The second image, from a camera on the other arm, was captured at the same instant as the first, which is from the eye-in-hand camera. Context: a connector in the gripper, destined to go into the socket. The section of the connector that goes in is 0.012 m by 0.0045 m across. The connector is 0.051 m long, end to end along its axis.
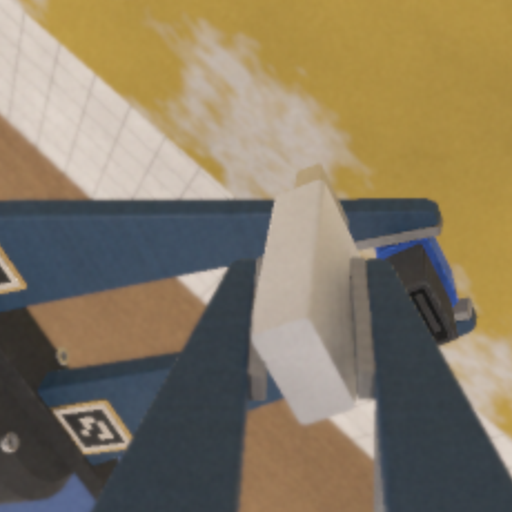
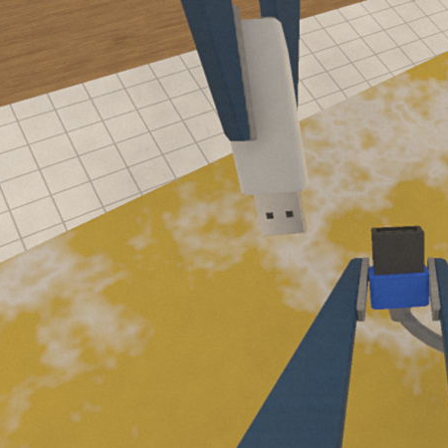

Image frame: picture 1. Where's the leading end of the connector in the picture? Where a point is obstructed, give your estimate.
(323,196)

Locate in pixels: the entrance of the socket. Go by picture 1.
(424,317)

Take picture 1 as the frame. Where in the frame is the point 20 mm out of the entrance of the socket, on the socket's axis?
(435,383)

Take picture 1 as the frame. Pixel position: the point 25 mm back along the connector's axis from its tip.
(315,270)

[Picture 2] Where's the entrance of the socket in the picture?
(397,229)

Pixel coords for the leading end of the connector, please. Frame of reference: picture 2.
(285,232)

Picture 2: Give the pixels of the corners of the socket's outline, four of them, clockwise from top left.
(375,228), (416,226), (419,230), (376,232)

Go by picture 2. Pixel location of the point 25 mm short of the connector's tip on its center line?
(267,139)

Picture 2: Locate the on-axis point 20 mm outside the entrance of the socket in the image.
(395,161)

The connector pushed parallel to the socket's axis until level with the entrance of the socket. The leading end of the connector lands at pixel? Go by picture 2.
(285,238)

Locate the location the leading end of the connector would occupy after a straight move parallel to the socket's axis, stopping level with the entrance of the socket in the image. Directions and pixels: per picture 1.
(323,191)

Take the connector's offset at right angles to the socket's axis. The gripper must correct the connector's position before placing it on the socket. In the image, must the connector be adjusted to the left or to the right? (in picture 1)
To the right

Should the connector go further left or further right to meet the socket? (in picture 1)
right

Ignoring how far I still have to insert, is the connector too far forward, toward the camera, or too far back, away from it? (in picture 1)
It's too far forward.

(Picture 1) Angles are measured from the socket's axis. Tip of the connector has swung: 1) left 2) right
2

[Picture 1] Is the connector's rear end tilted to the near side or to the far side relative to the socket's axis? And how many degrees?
2° to the near side

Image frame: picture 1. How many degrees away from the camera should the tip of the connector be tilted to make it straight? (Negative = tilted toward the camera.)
-2°

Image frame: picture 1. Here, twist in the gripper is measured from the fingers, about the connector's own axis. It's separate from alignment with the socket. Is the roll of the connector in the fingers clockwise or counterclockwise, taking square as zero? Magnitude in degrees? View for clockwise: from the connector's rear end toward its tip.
24° counterclockwise

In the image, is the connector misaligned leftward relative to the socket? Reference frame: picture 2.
Yes

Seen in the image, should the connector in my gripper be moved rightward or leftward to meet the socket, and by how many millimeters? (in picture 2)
Rightward, 33 mm

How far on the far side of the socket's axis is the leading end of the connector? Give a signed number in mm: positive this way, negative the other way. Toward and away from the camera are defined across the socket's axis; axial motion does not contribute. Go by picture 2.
-4
